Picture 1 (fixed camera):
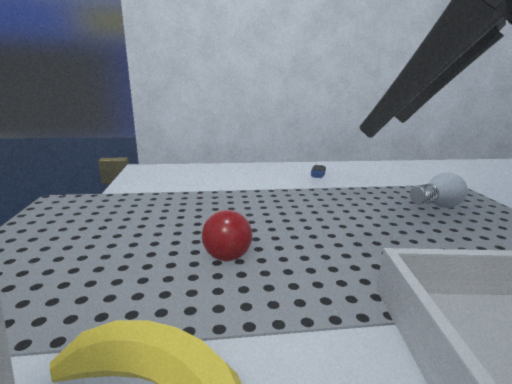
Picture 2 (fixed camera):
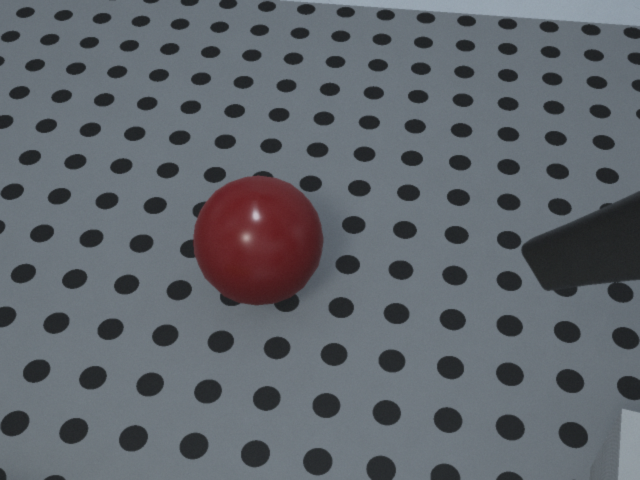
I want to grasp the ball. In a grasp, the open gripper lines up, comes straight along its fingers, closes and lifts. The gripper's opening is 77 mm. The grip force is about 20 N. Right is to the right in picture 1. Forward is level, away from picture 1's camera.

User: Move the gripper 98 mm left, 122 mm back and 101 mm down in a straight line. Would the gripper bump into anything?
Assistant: No.
